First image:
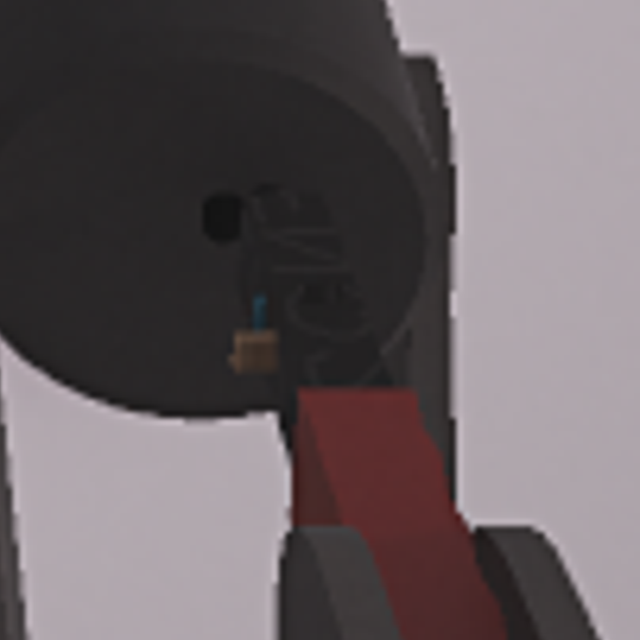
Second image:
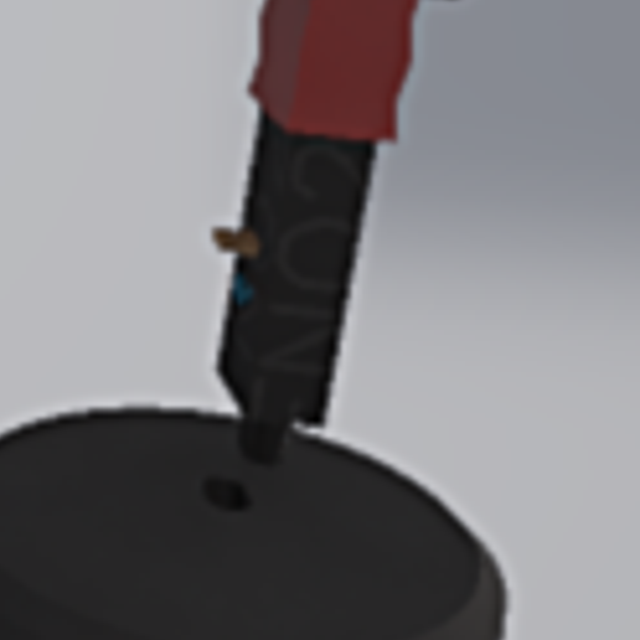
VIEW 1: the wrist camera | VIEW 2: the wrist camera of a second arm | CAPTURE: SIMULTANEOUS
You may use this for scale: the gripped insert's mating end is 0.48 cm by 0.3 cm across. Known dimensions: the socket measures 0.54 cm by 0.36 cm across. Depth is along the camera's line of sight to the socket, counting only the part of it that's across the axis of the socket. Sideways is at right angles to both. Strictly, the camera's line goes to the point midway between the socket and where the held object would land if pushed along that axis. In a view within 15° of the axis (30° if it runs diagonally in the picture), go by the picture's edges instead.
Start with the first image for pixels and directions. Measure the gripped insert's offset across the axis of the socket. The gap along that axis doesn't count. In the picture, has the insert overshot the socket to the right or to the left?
It has overshot to the right.

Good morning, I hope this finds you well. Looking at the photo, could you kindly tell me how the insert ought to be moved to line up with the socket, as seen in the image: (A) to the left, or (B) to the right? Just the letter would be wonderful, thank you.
A

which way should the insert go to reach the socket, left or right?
left

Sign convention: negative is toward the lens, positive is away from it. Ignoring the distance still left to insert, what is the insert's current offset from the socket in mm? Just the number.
-2.5

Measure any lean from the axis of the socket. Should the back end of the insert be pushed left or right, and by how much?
Left, 6°

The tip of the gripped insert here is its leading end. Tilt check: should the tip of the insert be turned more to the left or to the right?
right
